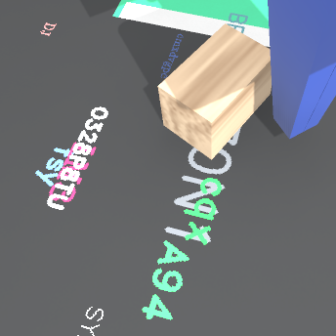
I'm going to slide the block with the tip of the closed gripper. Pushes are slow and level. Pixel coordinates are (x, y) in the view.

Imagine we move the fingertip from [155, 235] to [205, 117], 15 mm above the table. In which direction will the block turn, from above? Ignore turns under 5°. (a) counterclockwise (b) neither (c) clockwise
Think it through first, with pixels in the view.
In the view, it goes mostly up.
The center of mass is at [218, 90].
The push's line passes through the center of mass.
Pushing up, through the center of mass, slides it with almost no turn.
Answer: b
